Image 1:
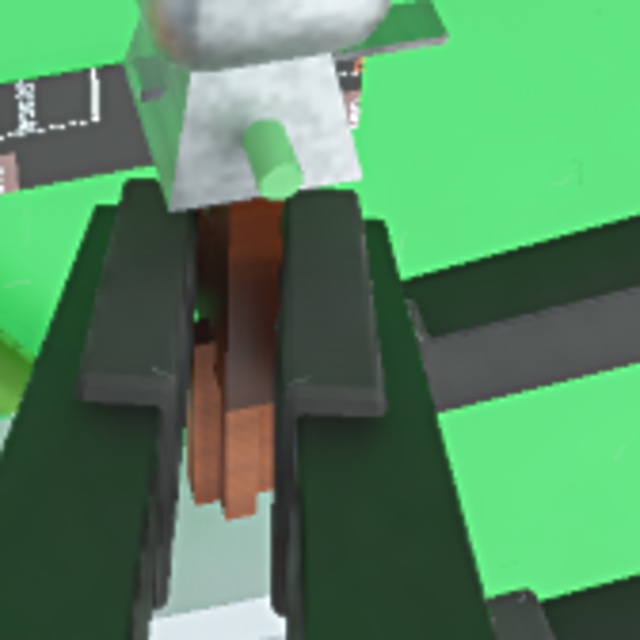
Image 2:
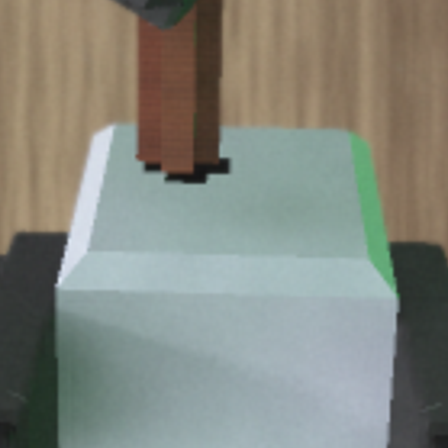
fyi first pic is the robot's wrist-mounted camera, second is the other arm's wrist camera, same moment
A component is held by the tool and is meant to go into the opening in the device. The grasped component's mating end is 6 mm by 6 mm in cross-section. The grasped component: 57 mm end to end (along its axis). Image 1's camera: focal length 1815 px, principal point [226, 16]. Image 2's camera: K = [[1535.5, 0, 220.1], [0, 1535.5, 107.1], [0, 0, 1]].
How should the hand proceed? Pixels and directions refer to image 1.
Shift the component 11.1 mm to the left and 1.9 mm nearer to the camera. Then slide it straight in.
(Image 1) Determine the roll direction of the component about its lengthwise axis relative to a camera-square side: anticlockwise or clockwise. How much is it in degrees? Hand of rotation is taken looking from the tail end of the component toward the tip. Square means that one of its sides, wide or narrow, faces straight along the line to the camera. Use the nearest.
anticlockwise, 15 degrees
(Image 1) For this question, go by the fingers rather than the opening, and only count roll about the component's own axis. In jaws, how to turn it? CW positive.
+17°
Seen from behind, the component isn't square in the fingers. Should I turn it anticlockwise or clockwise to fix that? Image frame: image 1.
clockwise
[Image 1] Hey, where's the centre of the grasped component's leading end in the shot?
[230, 486]
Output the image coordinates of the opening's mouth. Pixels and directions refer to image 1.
[81, 554]
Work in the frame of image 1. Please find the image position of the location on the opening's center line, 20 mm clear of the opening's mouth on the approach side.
[72, 386]
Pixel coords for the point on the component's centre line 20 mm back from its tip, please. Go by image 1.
[234, 308]
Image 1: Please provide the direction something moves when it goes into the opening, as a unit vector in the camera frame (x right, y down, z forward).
[-0.02, 0.76, 0.65]
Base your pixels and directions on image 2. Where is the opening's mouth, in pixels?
[187, 165]
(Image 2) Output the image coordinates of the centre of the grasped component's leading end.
[178, 156]
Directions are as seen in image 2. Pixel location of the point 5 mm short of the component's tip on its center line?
[179, 92]
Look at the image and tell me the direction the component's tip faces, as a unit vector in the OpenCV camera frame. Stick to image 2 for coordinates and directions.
[-0.02, 0.94, 0.35]
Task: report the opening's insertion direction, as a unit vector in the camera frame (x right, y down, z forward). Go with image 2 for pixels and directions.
[-0.02, 0.93, 0.36]
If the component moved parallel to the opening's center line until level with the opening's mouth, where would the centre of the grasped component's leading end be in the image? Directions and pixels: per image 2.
[177, 226]
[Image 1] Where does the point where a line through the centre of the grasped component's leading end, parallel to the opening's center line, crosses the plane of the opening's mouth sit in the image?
[228, 529]
